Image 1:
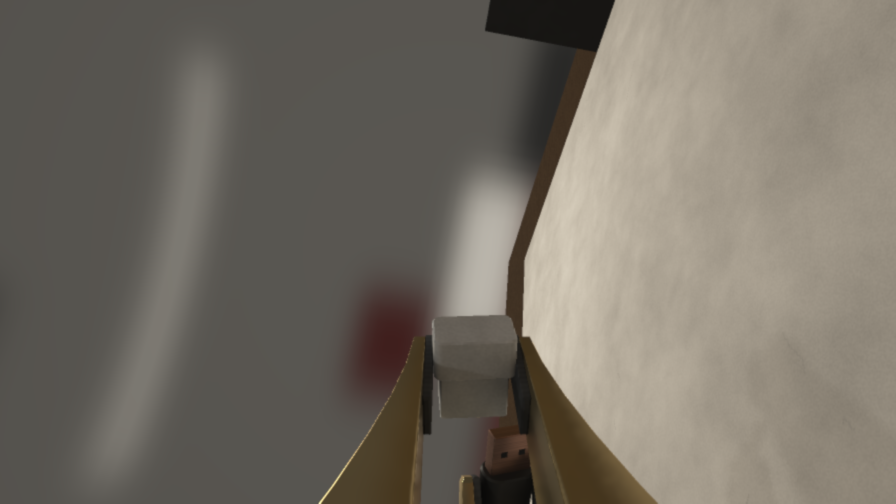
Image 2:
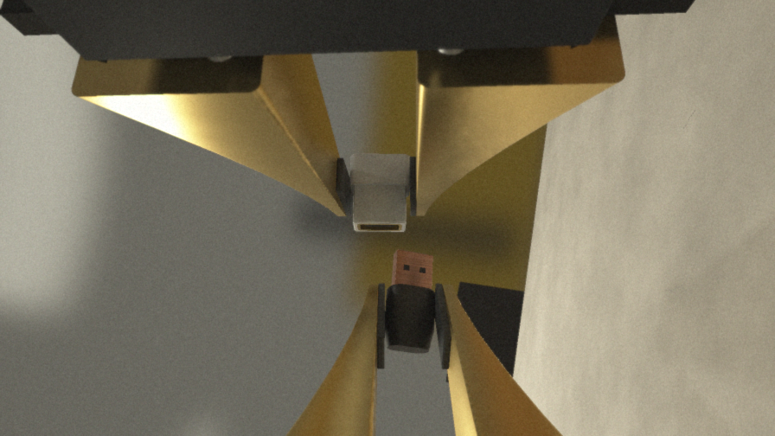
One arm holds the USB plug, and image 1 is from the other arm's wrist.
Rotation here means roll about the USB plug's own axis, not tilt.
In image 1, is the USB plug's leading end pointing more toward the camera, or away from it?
Toward
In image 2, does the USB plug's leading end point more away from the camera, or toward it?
Away
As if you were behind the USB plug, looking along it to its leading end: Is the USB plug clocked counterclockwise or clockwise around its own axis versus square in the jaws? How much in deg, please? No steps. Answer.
16 degrees clockwise
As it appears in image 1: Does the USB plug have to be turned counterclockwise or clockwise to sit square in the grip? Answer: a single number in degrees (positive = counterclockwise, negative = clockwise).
-16
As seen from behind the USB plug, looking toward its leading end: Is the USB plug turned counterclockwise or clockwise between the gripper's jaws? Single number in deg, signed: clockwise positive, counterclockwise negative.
+16
